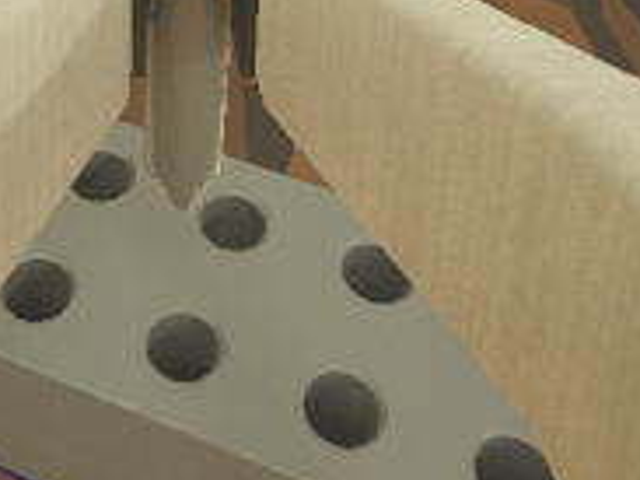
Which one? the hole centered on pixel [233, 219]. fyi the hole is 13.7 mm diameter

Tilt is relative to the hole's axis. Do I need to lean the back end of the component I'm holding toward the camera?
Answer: Yes.
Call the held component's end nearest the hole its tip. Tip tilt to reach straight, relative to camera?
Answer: 2.5° away from the camera.
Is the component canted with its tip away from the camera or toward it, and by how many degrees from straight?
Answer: Tip toward the camera, 2.5°
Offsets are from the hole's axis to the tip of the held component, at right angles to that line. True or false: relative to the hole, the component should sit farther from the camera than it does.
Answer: True
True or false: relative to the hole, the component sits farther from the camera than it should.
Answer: False
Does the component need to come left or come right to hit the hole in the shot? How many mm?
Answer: Right, 9.9 mm
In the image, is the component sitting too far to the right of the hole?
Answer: No
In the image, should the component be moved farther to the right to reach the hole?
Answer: Yes
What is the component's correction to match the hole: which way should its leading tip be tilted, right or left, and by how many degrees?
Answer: Left, 2.6 degrees
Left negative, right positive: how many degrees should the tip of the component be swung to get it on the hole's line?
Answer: -2.6°
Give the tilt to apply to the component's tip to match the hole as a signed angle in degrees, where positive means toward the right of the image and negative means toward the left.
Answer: -2.6°
